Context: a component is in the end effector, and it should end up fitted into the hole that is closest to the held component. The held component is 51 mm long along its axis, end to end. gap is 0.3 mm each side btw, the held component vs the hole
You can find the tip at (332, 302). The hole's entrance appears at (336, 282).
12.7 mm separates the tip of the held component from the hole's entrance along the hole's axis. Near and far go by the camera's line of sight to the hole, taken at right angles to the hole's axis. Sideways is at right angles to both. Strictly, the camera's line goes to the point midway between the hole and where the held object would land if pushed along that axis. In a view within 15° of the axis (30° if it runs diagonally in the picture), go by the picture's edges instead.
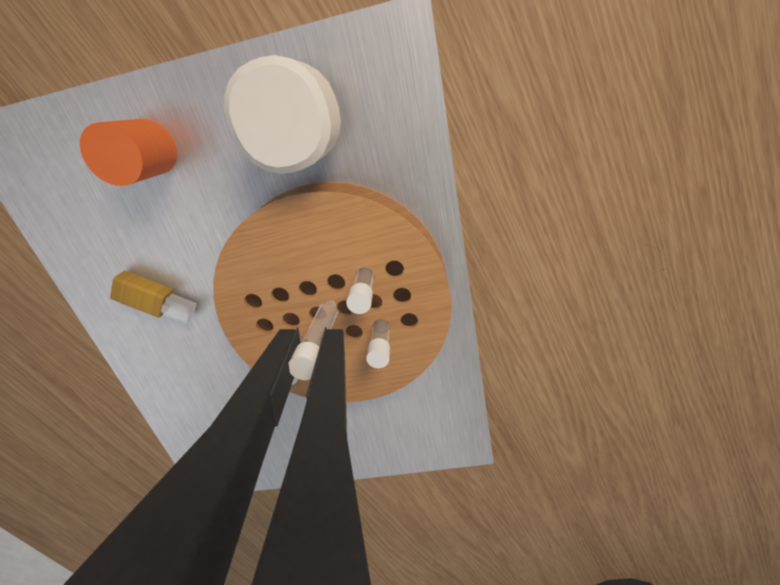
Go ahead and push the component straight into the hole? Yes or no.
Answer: No. Swing the component's tail end 2° to the right, pivoting on its tip. Move the component 0.15 cm to the left and 0.41 cm toward the viewer. Then slide it straight in.
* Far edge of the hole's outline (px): (333, 290)
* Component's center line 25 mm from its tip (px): (319, 330)
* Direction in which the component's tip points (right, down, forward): [0.08, -0.45, 0.89]
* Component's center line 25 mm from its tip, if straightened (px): (322, 330)
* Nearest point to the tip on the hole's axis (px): (331, 294)
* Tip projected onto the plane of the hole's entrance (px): (336, 290)
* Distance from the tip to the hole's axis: 0.44 cm
